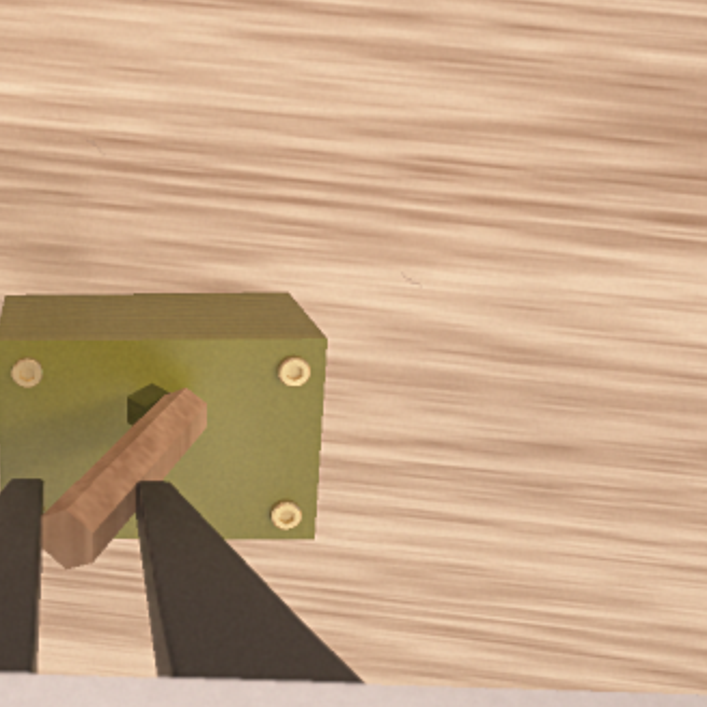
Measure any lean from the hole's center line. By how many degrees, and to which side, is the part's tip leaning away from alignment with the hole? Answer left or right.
26 degrees, right
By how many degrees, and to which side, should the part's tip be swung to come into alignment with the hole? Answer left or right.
26 degrees, left
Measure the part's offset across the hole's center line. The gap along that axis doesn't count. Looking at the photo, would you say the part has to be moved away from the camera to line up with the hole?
Yes
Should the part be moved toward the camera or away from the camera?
away from the camera
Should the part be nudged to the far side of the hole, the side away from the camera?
Yes
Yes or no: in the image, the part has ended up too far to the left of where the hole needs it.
No
